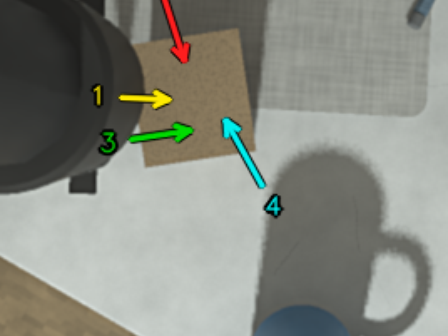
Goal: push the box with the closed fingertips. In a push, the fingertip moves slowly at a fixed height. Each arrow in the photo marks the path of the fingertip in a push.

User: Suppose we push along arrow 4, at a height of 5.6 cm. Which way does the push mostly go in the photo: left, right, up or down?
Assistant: up

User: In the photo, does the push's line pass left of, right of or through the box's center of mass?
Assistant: Right of it

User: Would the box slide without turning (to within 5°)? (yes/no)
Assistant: no
